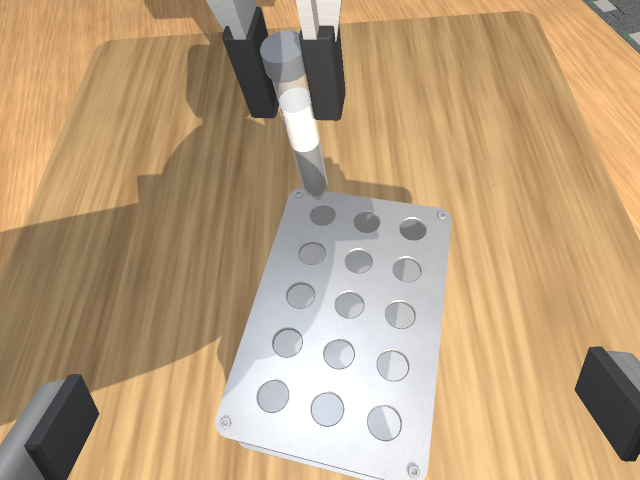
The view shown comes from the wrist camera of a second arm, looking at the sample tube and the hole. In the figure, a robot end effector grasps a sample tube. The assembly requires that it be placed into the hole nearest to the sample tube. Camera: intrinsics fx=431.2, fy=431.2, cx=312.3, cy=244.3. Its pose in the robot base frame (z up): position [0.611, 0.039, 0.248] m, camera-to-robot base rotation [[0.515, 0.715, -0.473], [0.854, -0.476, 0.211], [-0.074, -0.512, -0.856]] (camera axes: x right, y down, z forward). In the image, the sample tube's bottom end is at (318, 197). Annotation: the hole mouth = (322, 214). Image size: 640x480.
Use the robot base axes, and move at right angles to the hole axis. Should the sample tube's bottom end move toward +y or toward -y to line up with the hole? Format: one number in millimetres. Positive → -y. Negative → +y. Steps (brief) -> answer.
Move to the right ≈ 1.5 mm, along [0.45, 0.89, 0.00]
Move further from the camera ≈ -1.0 mm, along [-0.89, 0.45, 0.00]
y: 1.5 × 0.89 + -1.0 × 0.45 = 0.9 mm
Answer: -0.9
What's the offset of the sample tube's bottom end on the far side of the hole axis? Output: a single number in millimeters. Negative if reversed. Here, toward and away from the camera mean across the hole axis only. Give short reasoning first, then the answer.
Tip at (318, 197), hole at (322, 214)
Gap along the axis ≈ 14.9 mm
Pushed straight in, it lands at (319, 213)
Its miss has a component of 1.5 px further from the camera
Scale that way ≈ 1.43 px/mm
Offset = 1.5 / 1.43 = 1.0 mm
Answer: 1.0
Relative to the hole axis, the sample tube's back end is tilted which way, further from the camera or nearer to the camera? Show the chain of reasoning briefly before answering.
If it were straight, the sample tube would be seen about 37° from end-on
It's seen about 33° from end-on
Its back end leans 37 - 33 = 4° nearer to the camera, so its tip points further from the camera
Answer: nearer
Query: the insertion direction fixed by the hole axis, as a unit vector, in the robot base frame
[0.00, 0.00, -1.00]
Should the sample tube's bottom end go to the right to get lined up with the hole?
yes
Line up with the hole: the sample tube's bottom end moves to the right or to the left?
right
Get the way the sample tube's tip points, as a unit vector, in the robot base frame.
[-0.04, 0.10, -0.99]
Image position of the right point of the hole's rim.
(335, 213)
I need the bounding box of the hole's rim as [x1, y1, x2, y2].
[310, 204, 335, 224]
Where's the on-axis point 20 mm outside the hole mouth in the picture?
(320, 193)
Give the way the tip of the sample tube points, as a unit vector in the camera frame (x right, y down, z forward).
[0.14, 0.44, 0.89]
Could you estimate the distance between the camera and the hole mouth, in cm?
24.7 cm
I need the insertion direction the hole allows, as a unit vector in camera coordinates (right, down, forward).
[0.07, 0.51, 0.86]
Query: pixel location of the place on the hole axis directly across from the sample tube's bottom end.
(321, 198)
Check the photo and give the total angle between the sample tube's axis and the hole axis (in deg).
6 deg
